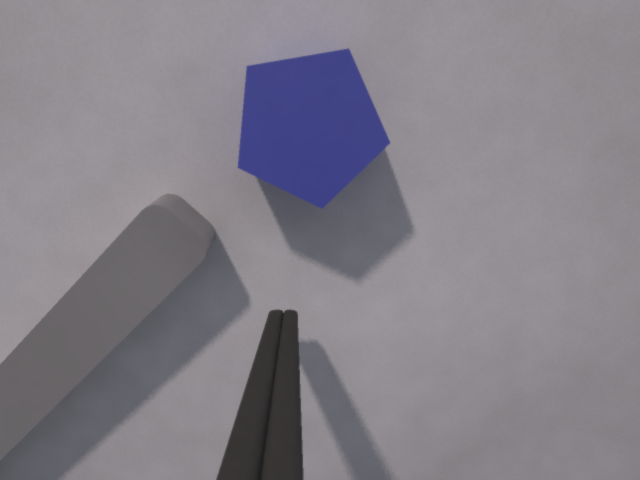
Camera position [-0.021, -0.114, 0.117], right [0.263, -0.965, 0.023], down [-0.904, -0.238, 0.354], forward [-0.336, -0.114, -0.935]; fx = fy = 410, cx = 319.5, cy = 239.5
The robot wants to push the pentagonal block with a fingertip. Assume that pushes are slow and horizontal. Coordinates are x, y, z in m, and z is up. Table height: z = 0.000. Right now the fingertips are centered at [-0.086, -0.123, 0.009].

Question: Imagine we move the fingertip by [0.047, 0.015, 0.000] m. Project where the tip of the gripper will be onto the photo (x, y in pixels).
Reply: [269, 153]

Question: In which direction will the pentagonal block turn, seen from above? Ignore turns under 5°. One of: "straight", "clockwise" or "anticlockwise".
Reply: clockwise

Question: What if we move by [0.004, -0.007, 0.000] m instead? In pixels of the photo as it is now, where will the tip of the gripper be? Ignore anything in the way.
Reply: [309, 310]

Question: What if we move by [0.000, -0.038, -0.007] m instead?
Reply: [396, 330]

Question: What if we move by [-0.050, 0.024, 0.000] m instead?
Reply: [179, 426]
